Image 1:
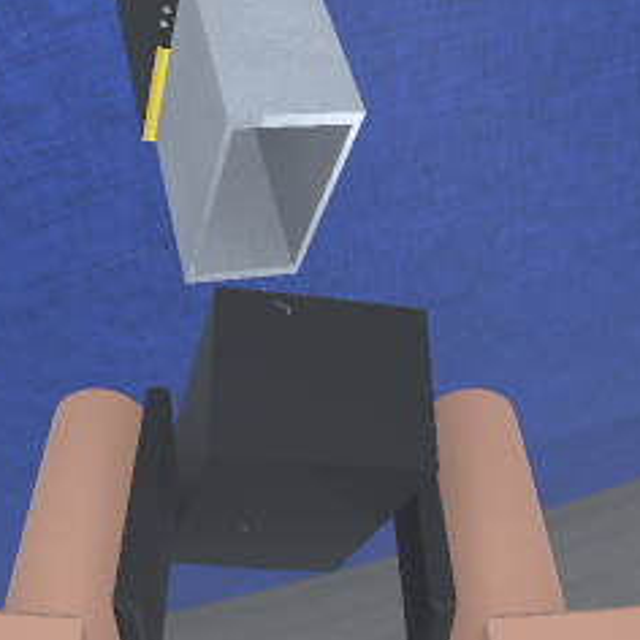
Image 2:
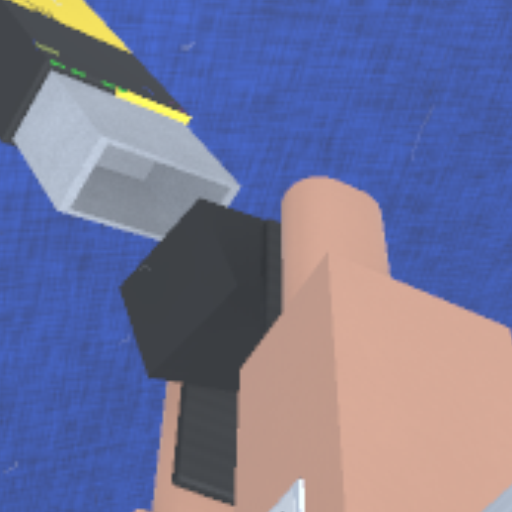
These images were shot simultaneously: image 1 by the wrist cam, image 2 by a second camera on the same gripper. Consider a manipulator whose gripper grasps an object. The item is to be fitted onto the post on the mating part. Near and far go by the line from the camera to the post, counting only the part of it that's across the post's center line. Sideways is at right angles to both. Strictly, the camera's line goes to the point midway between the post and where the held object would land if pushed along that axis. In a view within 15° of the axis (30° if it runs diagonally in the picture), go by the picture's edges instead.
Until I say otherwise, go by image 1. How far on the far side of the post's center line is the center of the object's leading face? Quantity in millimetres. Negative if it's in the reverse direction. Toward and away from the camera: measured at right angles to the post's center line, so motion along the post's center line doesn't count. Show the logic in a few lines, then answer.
Image 1: leading end at (282, 380), post at (266, 205)
Image 2: leading end at (245, 267), post at (153, 197)
Let g be the gap along the axis, d the offset away from image 1's camera, and s the offset to the right in image 1
s ≈ -3.3 mm
In image 1 it looks 18.7 mm out along the axis: 0.84 g + 0.54 d + 0.01 s = 18.7
In image 2 it looks 4.8 mm across the axis (right is positive): 0.72 d + 0.69 s = 4.8
Solving: g = 16.0 mm, d = 9.8 mm
Answer: +9.8
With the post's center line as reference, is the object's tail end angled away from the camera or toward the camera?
toward
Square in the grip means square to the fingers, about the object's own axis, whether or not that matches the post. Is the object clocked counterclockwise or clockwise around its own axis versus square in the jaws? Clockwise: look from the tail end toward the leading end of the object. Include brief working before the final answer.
Across its leading end, its midline runs from (190, 370) to (371, 388)
Square in the fingers, that would run from (189, 379) to (374, 379)
So it's rolled about 12° clockwise
Answer: clockwise
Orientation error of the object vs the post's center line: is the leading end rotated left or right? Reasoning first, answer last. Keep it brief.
Leading end at (282, 380)
10 mm back along its center line: (282, 465)
If it were straight, that would be at (304, 464)
The difference has a component of 21.6 px left
At about 9.54 px/mm, that's 21.6 / 9.54 = 2.3 mm
Its tail end leans asin(2.3 / 10) = 13° that way, so its leading end points right
Answer: right
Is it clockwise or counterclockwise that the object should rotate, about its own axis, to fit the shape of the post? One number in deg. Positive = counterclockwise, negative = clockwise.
0
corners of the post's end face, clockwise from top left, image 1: (227, 116), (365, 112), (296, 273), (185, 283)
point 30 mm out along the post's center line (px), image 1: (338, 466)
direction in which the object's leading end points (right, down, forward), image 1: [0.00, -0.85, 0.52]
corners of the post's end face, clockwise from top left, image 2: (101, 135), (241, 186), (199, 252), (57, 210)
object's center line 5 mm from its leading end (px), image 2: (256, 291)
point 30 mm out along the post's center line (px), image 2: (240, 311)
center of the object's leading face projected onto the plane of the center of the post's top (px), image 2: (200, 212)
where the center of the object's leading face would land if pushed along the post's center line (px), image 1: (250, 256)
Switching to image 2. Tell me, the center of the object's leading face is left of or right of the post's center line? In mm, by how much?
right, 4.6 mm
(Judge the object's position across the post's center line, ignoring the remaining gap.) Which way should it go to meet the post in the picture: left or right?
Left
